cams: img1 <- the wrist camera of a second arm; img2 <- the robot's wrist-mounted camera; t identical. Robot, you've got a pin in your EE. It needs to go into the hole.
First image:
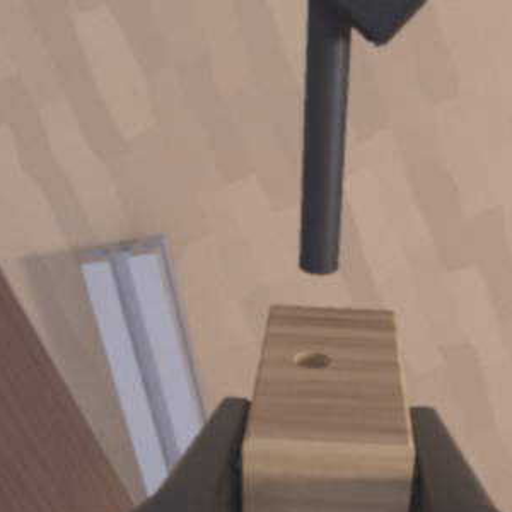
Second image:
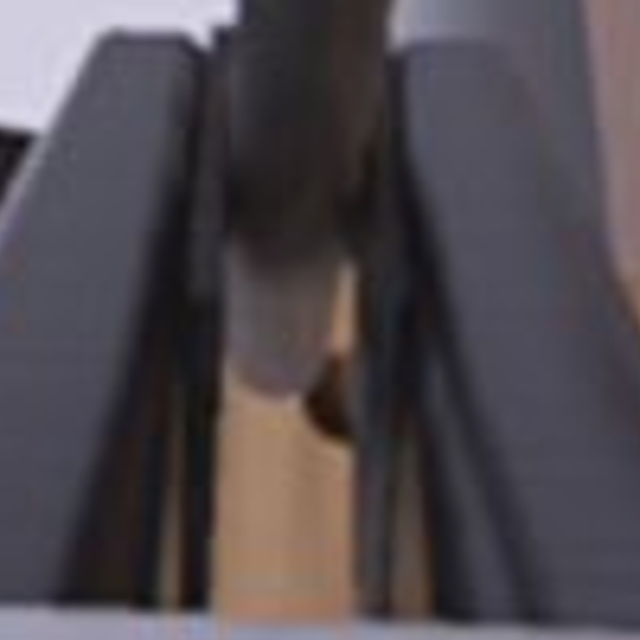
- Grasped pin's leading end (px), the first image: (318, 268)
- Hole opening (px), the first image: (312, 360)
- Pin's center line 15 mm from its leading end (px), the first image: (324, 126)
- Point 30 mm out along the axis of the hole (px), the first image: (323, 96)
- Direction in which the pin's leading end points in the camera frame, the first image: [-0.05, 0.87, 0.48]
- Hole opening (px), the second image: (350, 397)
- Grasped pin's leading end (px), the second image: (276, 349)
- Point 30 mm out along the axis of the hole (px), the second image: (380, 258)
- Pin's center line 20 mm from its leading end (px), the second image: (287, 247)
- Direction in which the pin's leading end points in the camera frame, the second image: [0.02, 0.25, 0.97]
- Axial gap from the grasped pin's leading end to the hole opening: 13 mm
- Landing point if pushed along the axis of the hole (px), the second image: (272, 401)
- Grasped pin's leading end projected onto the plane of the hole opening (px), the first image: (313, 373)
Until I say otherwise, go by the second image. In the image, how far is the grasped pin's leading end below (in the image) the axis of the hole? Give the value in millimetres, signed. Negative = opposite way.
0
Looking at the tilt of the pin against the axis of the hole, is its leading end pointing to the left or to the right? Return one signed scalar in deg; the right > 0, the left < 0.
0
